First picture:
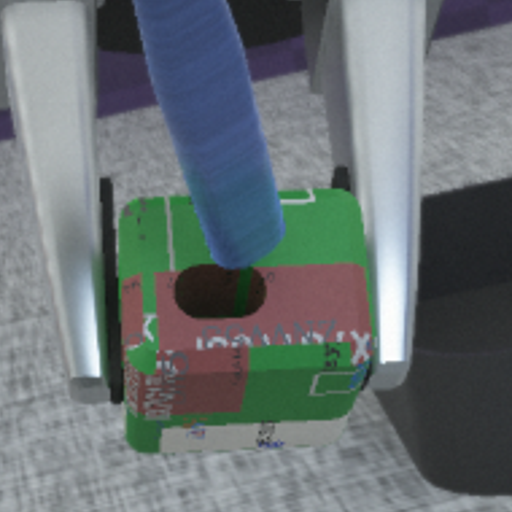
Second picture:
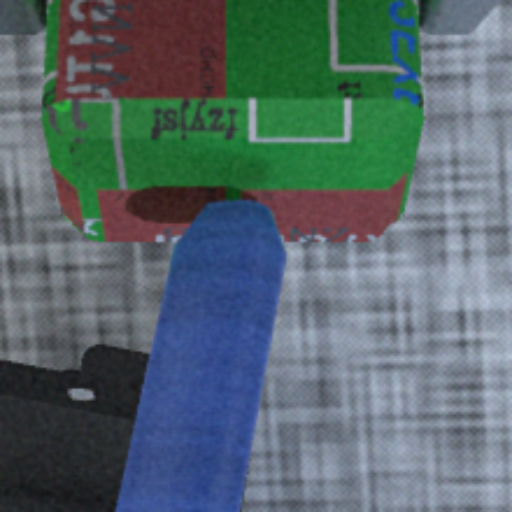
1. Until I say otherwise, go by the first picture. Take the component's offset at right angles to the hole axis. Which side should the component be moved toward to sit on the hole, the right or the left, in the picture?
left
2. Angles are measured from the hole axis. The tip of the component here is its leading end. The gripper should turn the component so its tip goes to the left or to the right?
So the tip goes to the left.
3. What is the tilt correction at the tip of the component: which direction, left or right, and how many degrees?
Left, 10°
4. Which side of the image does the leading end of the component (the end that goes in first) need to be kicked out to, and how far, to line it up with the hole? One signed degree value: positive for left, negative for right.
10°
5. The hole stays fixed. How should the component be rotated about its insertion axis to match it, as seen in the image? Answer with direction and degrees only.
clockwise 27 degrees
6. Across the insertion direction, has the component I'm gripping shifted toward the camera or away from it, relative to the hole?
It has shifted away from the camera.
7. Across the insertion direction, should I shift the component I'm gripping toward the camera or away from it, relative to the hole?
I should shift it toward the camera.
